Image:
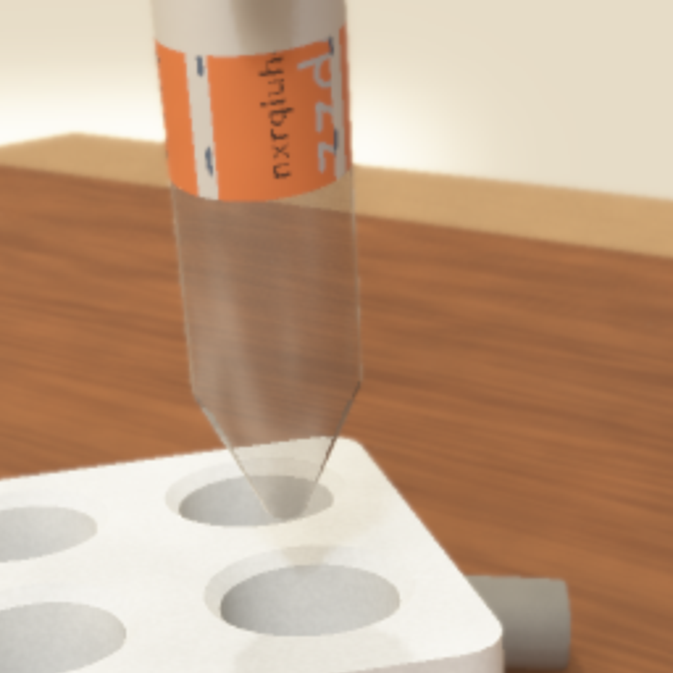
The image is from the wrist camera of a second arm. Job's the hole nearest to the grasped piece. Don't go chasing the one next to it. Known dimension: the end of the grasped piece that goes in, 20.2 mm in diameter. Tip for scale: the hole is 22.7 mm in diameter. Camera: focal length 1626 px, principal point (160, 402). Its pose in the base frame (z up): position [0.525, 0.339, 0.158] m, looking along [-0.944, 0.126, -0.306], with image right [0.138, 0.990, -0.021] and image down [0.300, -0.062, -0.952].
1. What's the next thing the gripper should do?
Tilt the grasped piece's rear end 11.8° to the far side, pivoting on its leading end. Move the grasped piece 2 mm right. Then slide it straight in.

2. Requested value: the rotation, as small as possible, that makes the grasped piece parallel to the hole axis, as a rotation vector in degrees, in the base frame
[-2, -12, -1]

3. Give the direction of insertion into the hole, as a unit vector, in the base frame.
[0.00, 0.07, -1.00]

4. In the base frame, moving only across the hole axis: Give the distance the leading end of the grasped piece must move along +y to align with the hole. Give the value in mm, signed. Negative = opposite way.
2
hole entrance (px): (308, 588)
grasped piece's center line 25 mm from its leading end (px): (272, 328)
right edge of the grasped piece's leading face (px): (306, 505)
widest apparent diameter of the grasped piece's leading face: 41 px
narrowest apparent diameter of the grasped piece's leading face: 23 px
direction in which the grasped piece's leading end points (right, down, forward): [0.10, 0.86, 0.50]
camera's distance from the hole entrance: 20.6 cm
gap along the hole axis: 11 mm
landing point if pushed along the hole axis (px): (292, 589)
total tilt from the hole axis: 11.8°
